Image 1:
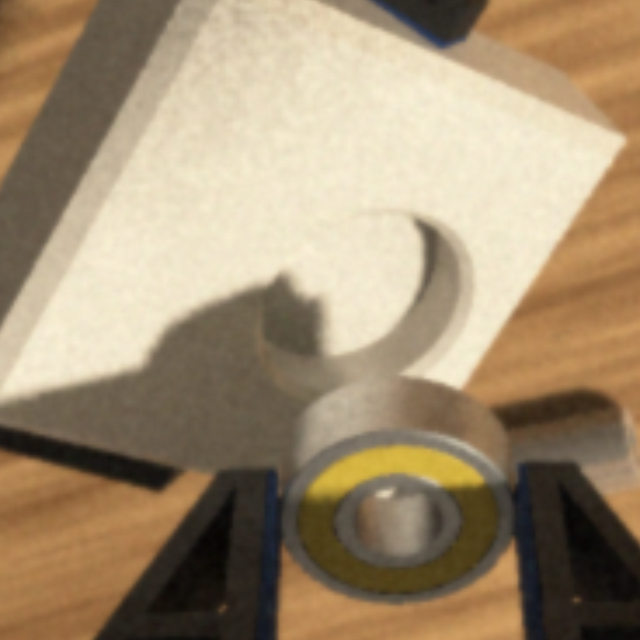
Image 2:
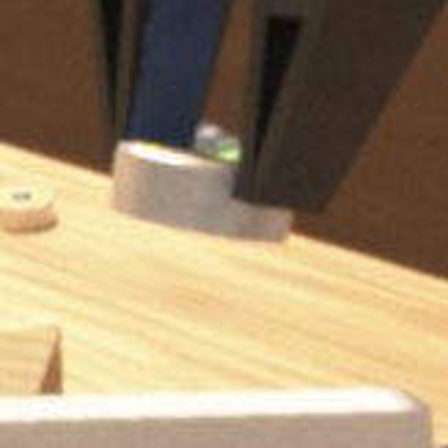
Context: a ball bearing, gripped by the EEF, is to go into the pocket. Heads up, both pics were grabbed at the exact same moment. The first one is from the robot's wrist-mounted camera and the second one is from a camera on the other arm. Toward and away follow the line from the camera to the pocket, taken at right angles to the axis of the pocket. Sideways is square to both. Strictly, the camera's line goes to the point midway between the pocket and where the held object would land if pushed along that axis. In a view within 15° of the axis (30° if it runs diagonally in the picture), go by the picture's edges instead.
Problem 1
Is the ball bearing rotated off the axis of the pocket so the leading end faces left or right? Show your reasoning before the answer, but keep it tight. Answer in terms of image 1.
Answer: Leading end at [396, 466]
10 mm back along its center line: [398, 549]
If it were straight, that would be at [442, 542]
The difference has a component of 40.8 px left
At about 12.51 px/mm, that's 40.8 / 12.51 = 3.3 mm
Its back end leans asin(3.3 / 10) = 19° that way, so its leading end points right
=> right

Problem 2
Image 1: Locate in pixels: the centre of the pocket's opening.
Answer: [367, 310]

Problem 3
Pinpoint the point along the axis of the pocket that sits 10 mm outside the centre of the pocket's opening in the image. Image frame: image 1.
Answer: [407, 372]

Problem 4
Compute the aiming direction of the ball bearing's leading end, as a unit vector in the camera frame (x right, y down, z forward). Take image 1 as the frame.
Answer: [-0.04, -0.60, 0.80]

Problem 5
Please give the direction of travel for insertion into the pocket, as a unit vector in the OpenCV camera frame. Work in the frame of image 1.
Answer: [-0.39, -0.55, 0.74]

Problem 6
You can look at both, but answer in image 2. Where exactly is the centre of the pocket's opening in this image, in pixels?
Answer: [166, 413]

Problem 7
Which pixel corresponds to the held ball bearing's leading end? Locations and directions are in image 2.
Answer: [198, 223]

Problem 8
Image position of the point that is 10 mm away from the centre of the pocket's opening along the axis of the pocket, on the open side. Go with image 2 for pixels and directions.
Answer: [163, 320]

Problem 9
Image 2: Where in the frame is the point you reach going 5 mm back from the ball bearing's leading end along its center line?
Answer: [206, 177]

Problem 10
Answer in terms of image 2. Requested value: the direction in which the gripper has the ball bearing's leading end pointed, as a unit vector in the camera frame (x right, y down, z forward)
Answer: [-0.19, 0.96, 0.19]

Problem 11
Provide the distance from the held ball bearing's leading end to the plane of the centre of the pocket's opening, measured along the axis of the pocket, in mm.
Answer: 19.9 mm

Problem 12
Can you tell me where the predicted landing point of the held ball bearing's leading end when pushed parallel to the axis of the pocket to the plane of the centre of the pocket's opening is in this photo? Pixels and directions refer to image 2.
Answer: [203, 410]

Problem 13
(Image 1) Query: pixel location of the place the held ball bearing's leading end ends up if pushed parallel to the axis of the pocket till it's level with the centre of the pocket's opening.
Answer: [317, 334]

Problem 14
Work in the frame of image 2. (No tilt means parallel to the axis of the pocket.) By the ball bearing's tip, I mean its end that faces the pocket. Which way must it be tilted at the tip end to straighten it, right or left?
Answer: right
